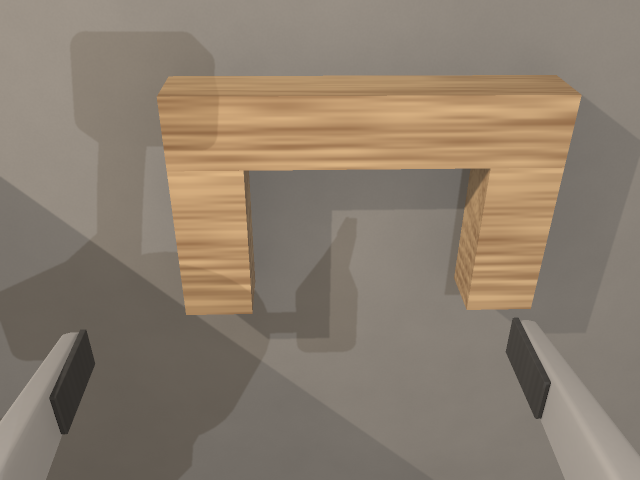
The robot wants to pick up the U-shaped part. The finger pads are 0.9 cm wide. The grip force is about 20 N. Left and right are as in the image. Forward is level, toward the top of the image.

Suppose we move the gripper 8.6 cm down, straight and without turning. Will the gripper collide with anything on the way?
No.

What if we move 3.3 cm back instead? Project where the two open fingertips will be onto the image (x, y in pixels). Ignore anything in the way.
[119, 457] and [485, 444]

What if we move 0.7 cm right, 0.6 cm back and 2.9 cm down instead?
[158, 286] and [497, 277]

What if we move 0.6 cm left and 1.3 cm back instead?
[74, 393] and [471, 381]

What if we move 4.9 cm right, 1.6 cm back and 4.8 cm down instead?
[327, 269] and [619, 262]
